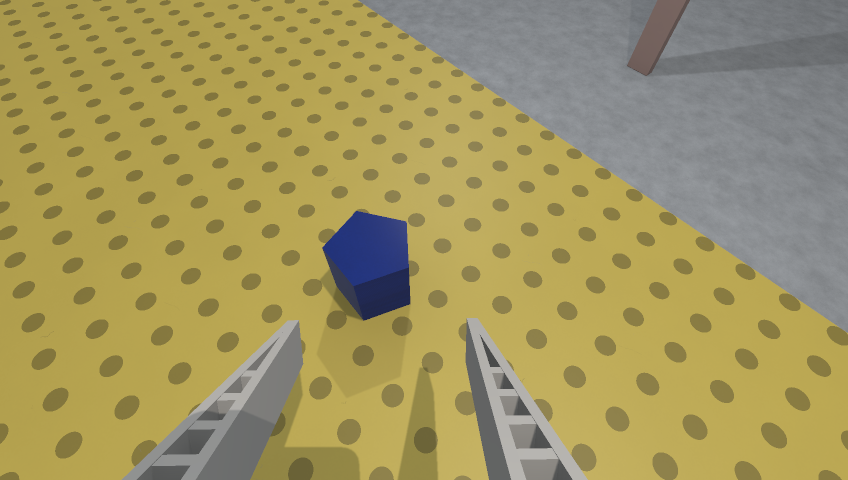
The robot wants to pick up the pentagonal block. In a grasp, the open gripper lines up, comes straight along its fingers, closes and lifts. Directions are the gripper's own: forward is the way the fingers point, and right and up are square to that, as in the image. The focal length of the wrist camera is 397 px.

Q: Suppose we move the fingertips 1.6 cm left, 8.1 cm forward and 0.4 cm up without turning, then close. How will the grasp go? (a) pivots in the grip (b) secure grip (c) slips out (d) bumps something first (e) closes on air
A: b
